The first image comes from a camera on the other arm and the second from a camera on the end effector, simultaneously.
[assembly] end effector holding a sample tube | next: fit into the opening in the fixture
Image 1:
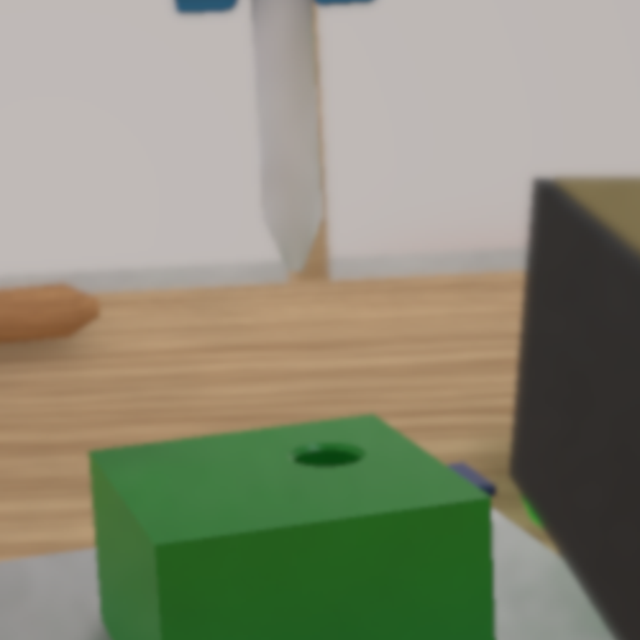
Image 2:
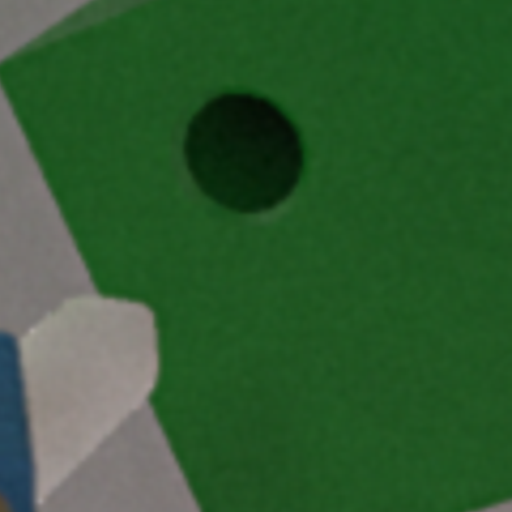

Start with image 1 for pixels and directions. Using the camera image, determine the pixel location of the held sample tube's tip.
(295, 270)

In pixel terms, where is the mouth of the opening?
(327, 454)

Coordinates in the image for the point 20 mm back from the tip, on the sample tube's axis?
(288, 134)

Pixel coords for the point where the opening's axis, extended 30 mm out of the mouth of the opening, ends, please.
(317, 258)

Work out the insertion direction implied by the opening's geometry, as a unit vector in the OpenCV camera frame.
[0.07, 0.98, 0.16]

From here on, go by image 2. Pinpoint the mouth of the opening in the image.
(239, 156)

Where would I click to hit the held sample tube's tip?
(139, 318)

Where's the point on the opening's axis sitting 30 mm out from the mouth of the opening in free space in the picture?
(96, 280)

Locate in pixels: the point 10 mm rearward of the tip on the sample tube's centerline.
(86, 366)

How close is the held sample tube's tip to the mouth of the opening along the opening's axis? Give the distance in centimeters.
2.88 cm

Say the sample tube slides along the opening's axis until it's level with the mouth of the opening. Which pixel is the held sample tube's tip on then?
(272, 196)

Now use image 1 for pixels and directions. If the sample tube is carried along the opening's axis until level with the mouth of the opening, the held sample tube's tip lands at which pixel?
(305, 460)

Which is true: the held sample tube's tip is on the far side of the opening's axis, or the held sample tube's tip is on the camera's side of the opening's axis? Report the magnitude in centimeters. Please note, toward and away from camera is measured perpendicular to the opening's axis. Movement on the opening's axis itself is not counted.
0.24 cm to the camera's side

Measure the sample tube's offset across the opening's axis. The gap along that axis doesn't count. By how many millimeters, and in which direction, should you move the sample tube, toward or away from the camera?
2.4 mm away from the camera

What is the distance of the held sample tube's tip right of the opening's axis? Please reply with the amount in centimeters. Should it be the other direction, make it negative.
-0.33

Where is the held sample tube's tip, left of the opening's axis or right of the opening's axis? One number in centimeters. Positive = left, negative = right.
0.33

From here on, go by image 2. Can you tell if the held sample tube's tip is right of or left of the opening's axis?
Right

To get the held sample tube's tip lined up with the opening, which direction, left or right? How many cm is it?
0.28 cm left
